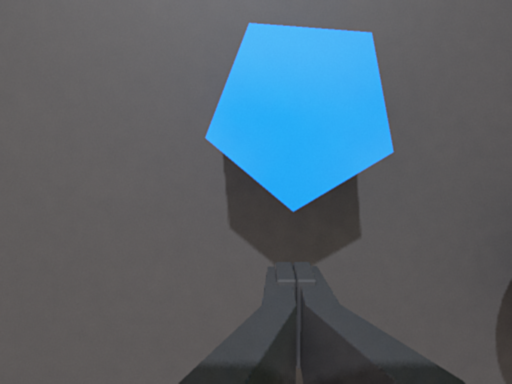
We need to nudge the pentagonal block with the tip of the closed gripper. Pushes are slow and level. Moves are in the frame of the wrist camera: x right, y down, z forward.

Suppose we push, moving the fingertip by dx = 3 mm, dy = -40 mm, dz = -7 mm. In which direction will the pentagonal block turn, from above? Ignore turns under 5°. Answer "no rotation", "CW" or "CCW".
no rotation

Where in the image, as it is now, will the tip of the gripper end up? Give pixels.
(305, 173)
